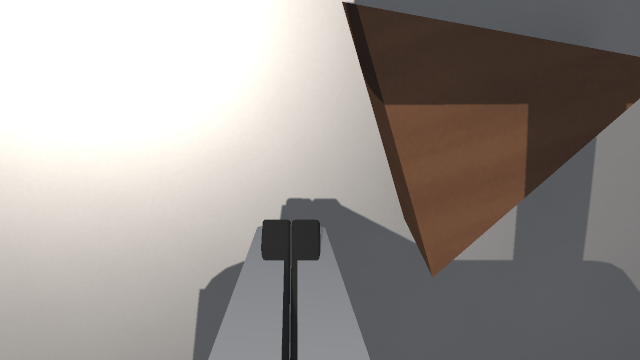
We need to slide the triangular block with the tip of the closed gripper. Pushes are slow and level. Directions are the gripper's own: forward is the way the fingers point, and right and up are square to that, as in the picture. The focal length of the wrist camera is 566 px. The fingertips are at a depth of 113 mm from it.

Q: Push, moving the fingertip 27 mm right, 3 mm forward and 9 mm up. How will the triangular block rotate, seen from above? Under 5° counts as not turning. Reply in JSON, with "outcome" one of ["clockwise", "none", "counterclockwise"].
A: {"outcome": "counterclockwise"}

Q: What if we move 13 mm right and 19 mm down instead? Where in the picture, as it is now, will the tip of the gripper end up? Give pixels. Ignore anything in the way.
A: (348, 294)
